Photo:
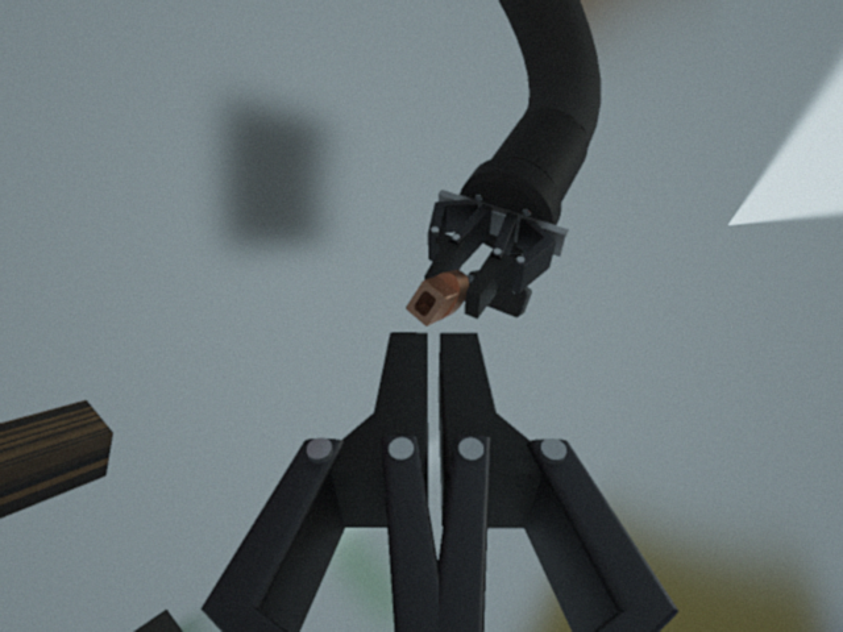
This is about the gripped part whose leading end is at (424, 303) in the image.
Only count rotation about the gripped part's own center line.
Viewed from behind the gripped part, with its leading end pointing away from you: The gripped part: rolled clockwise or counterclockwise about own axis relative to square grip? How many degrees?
Counterclockwise, 18°
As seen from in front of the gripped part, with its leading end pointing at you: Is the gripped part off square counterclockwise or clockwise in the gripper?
Clockwise
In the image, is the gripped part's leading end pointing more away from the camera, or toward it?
Toward
